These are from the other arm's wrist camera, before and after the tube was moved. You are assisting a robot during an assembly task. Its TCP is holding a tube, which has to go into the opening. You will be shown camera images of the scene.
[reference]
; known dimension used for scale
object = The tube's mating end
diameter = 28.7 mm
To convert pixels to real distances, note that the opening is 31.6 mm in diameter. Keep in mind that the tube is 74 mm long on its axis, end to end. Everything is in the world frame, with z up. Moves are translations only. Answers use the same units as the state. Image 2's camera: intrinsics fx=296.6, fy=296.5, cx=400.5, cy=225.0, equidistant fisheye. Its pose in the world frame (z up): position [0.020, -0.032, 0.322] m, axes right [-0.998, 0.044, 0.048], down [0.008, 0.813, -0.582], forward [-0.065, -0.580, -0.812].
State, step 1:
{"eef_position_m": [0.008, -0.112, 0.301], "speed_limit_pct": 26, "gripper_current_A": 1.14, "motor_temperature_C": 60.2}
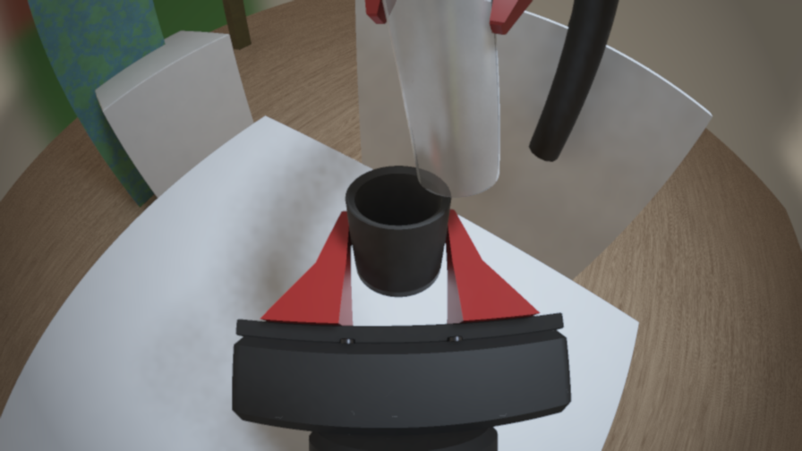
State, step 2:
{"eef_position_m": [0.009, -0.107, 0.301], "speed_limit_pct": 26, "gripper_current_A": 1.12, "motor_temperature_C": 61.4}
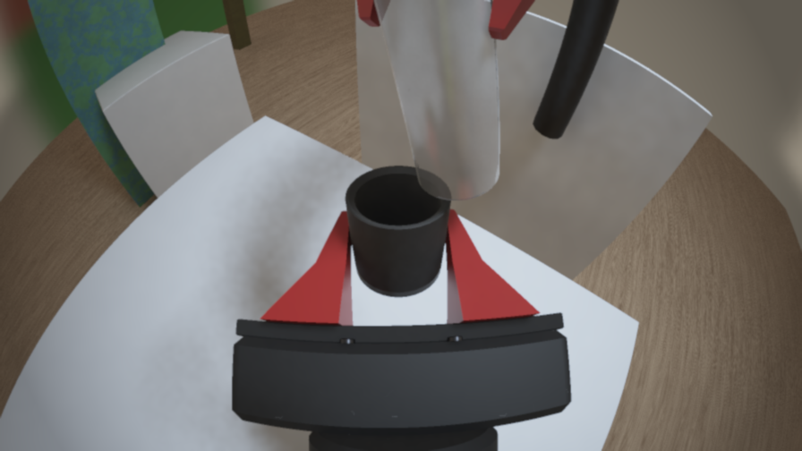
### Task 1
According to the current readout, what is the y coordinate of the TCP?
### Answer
-0.107

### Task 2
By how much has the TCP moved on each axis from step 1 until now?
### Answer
[0.001, 0.005, 0.000]
